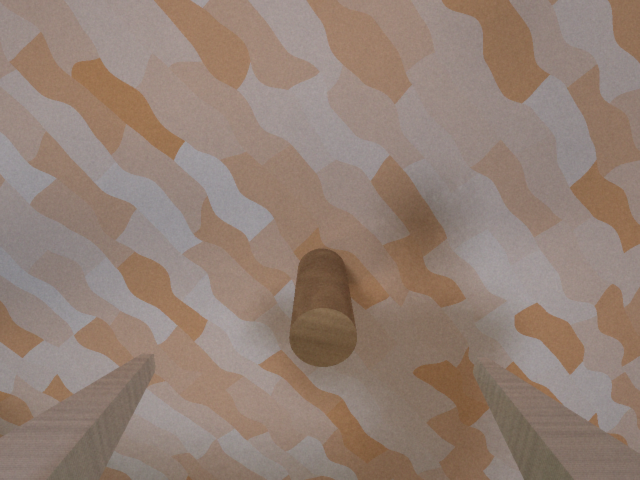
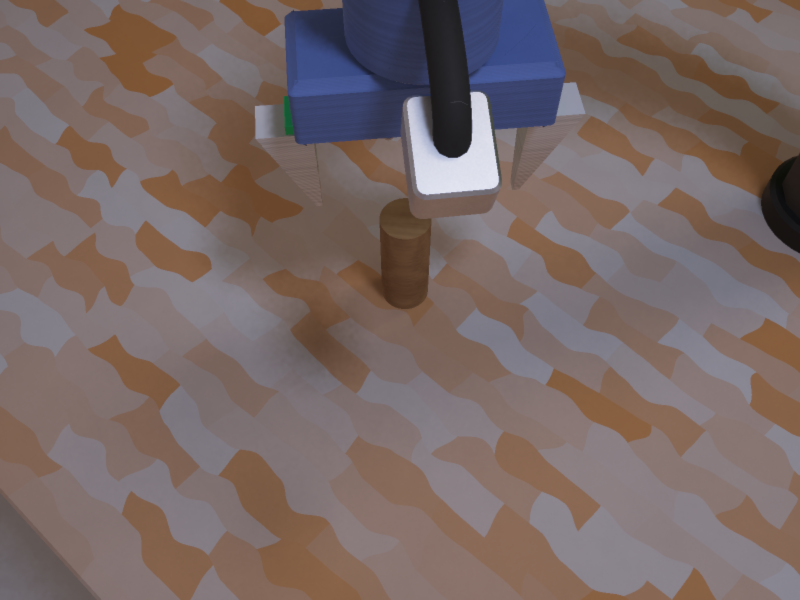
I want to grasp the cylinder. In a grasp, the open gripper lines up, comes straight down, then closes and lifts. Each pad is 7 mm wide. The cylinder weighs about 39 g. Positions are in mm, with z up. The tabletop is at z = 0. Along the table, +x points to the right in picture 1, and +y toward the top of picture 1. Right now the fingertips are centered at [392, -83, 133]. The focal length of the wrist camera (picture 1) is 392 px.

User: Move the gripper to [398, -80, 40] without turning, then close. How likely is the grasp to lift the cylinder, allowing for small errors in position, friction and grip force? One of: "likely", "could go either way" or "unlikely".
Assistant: unlikely
